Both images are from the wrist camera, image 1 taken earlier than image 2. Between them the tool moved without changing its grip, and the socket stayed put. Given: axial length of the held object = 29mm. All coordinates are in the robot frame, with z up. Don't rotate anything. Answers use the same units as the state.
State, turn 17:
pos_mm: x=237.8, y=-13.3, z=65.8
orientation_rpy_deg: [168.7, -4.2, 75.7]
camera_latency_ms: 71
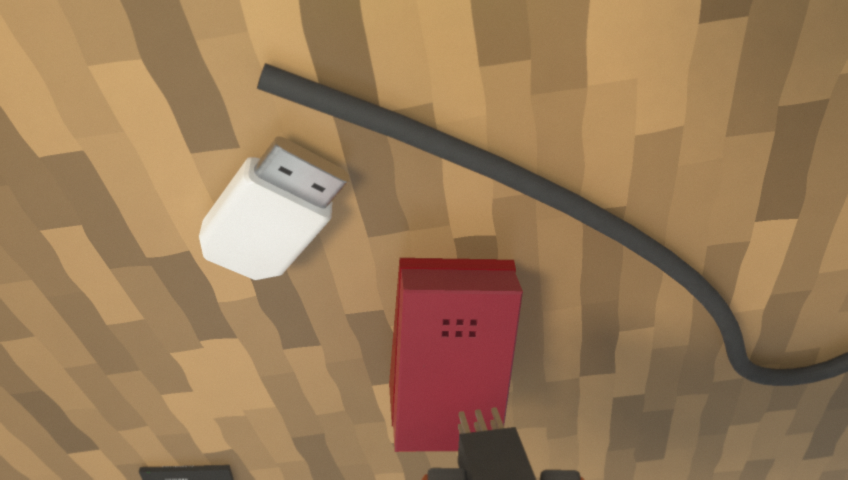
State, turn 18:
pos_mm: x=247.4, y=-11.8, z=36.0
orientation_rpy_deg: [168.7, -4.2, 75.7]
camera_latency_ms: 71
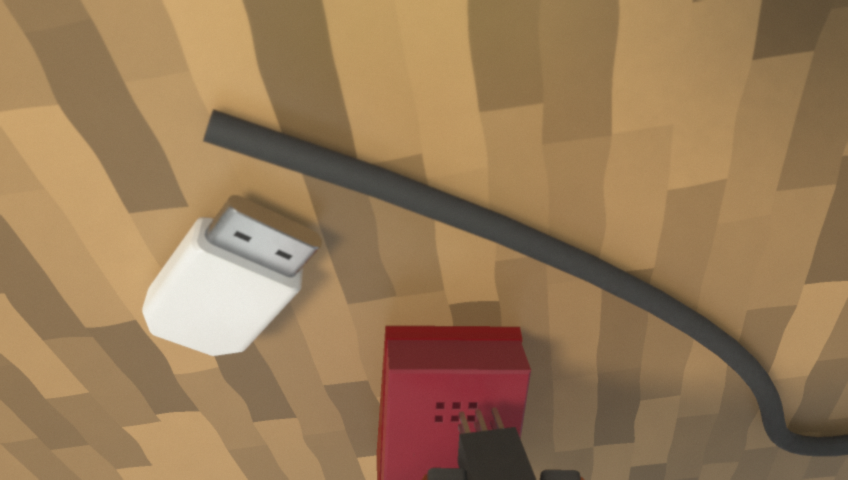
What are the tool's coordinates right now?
x=247.4, y=-11.8, z=36.0
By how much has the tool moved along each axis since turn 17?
x=9.6, y=1.5, z=-29.8
